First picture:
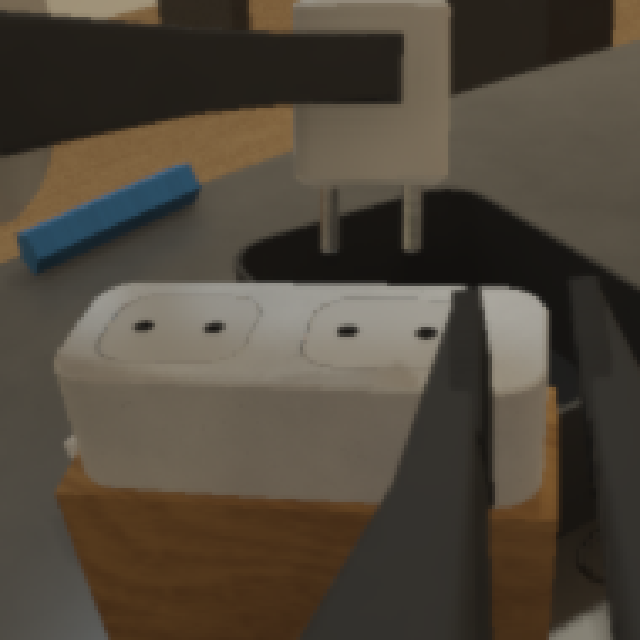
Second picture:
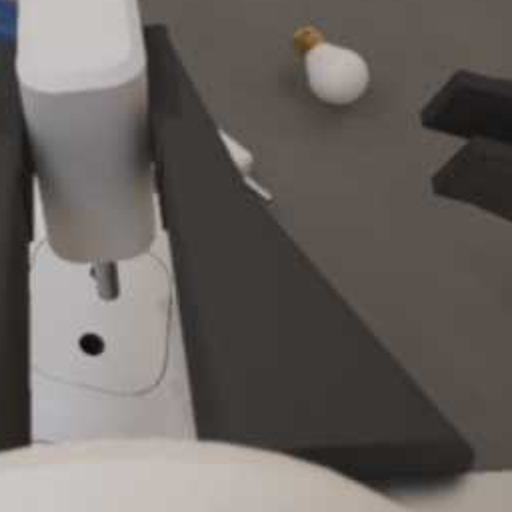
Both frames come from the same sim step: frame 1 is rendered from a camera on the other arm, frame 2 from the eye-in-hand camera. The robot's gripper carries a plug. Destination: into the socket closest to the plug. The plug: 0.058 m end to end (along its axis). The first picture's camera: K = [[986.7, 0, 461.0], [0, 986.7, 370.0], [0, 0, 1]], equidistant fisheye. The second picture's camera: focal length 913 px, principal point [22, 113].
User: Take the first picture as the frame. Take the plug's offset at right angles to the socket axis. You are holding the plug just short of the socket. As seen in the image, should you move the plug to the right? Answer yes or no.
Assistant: Yes
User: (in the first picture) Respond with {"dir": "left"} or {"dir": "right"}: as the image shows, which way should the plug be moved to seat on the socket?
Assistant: {"dir": "right"}
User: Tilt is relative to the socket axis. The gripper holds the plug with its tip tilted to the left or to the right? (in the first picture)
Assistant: The tip is tilted to the left.
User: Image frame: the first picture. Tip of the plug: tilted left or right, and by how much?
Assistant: Left by 3°
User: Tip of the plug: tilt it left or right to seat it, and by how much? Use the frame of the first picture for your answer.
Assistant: Right by 3°
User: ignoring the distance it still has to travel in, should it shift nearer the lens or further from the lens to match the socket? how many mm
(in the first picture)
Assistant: nearer the lens, 3 mm
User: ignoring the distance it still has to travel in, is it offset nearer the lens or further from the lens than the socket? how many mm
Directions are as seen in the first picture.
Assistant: further from the lens, 3 mm
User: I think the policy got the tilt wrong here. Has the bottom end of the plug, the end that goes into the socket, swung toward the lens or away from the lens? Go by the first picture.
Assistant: toward
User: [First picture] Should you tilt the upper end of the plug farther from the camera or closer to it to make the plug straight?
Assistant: closer
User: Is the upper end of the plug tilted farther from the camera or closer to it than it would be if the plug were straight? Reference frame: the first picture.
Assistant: farther
